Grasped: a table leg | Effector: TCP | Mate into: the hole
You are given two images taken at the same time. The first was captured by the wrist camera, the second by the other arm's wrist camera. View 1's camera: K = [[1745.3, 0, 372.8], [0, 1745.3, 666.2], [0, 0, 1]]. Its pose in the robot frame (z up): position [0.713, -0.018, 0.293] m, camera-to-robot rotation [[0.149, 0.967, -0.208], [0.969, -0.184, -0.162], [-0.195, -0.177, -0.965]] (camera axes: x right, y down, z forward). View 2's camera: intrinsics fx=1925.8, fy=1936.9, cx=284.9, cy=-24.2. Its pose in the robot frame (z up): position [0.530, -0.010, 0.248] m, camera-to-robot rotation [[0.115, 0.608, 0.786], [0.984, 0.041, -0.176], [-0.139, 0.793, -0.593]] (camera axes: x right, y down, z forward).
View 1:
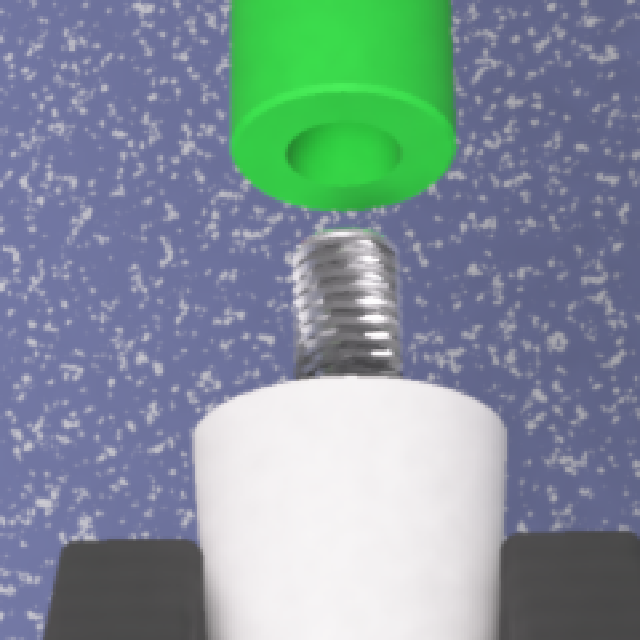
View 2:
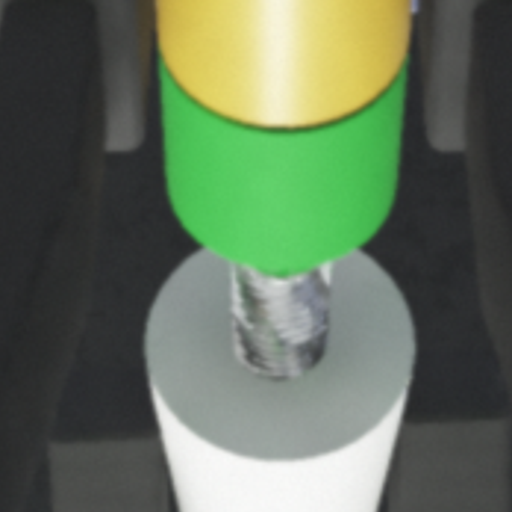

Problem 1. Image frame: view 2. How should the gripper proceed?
It's lined up and straight, so push it straight in.
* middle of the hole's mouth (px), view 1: (343, 154)
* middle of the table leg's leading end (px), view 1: (346, 253)
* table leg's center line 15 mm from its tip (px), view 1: (349, 444)
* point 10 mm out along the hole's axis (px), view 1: (346, 276)
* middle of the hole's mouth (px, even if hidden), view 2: (281, 176)
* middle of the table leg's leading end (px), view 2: (281, 236)
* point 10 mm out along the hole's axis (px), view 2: (280, 253)
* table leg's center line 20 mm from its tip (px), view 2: (279, 371)
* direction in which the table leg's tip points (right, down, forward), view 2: [0.01, -0.67, -0.75]
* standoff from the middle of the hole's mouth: 8.0 mm
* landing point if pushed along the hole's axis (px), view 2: (282, 173)
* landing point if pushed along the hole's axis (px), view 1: (344, 156)
